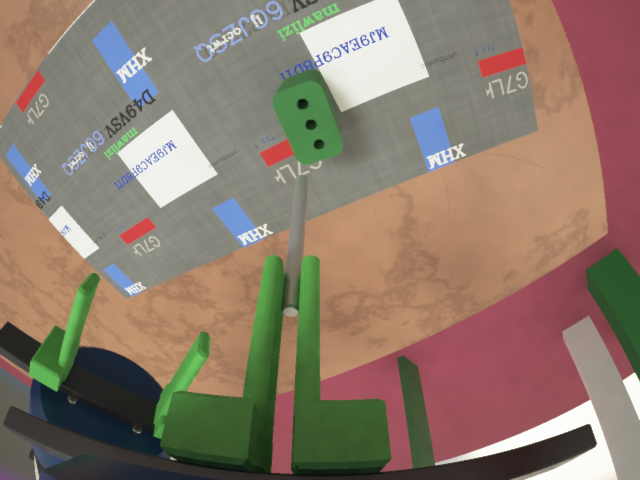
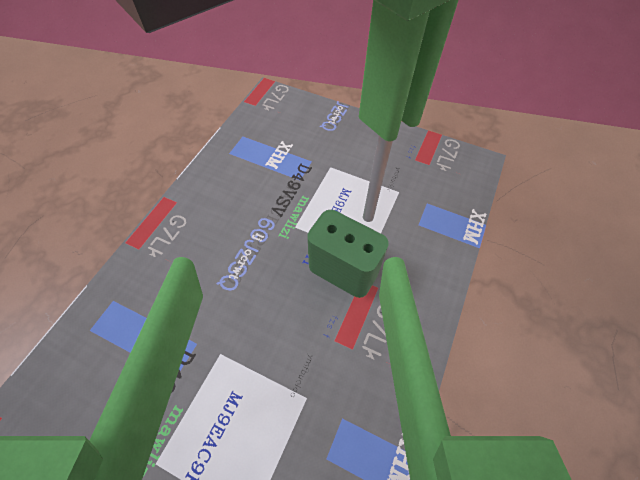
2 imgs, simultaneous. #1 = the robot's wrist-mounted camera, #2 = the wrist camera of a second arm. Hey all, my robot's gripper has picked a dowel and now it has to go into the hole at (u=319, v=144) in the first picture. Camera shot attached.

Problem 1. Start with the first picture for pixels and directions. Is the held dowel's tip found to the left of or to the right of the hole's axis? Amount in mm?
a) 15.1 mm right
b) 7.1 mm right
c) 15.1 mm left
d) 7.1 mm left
d
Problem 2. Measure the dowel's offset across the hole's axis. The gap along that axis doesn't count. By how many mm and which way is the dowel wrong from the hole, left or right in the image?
7.1 mm left
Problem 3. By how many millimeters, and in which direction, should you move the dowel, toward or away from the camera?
1.0 mm toward the camera
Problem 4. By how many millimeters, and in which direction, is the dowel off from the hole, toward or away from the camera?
1.0 mm away from the camera
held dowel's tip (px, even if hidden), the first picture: [302, 179]
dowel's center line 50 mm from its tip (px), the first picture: [295, 255]
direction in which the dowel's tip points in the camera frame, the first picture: [0.00, -0.63, 0.78]
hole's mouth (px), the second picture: [368, 247]
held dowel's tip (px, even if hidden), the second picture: [368, 218]
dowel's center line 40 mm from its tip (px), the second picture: [380, 159]
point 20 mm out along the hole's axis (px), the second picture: [373, 229]
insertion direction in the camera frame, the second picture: [-0.01, 0.49, 0.87]
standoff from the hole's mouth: 38.5 mm
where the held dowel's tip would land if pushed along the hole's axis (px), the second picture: [359, 255]
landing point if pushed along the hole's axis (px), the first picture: [305, 146]
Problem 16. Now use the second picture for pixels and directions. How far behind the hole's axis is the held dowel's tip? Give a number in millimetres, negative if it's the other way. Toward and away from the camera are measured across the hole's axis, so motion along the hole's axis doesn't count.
-6.1
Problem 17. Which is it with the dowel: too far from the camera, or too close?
Too close to the camera, 6.1 mm.
